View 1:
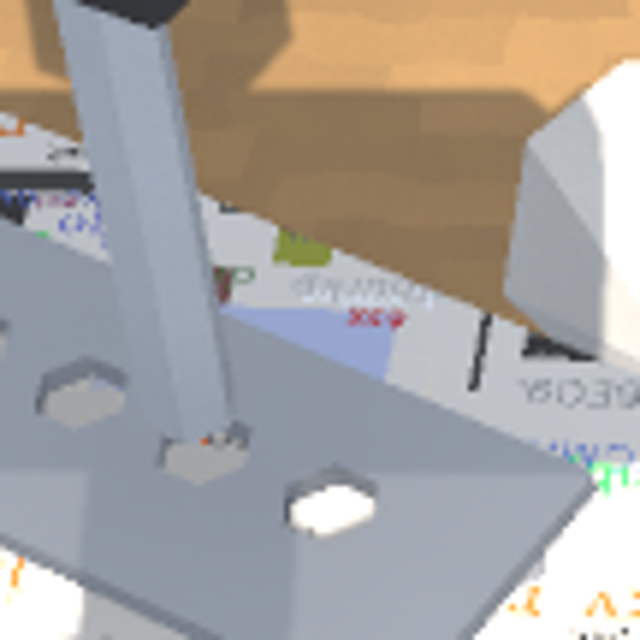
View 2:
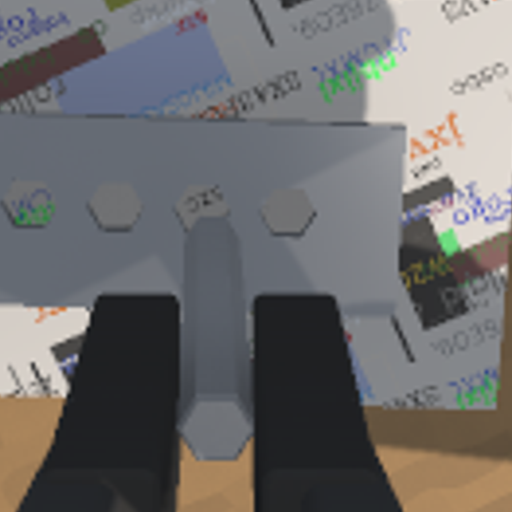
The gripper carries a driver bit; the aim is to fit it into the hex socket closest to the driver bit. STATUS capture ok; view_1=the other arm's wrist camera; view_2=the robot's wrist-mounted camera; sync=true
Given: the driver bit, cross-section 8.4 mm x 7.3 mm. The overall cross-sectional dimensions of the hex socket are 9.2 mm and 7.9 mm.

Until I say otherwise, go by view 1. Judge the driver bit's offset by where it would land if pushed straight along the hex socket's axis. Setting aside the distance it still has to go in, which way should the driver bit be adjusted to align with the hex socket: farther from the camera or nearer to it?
Farther
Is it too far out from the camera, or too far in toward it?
Too far in toward the camera, 3 mm.
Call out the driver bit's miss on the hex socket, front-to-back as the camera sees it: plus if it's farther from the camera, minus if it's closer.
-3 mm
